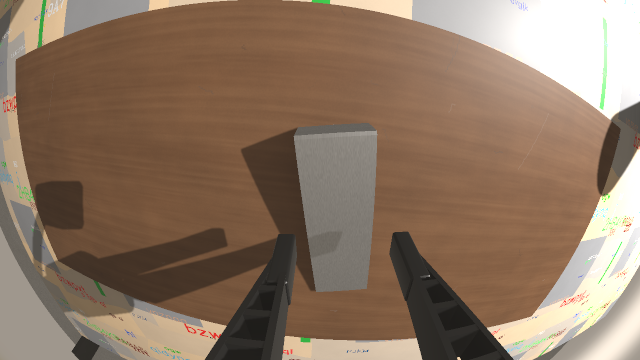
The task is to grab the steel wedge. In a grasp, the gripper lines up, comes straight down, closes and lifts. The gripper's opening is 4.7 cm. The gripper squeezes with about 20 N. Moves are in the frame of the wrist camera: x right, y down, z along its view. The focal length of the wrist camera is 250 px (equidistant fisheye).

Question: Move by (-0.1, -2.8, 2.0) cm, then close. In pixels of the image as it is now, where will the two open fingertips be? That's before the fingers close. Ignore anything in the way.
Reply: (297, 188) and (380, 187)

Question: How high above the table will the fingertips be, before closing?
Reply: 0.5 cm

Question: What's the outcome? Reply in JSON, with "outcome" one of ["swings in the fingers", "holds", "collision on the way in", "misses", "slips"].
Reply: {"outcome": "holds"}

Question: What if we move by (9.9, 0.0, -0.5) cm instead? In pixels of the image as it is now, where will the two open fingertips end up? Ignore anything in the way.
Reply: (480, 239) and (534, 230)

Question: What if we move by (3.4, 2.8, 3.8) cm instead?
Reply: (353, 270) and (420, 266)

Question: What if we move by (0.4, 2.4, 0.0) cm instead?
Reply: (305, 290) and (394, 286)
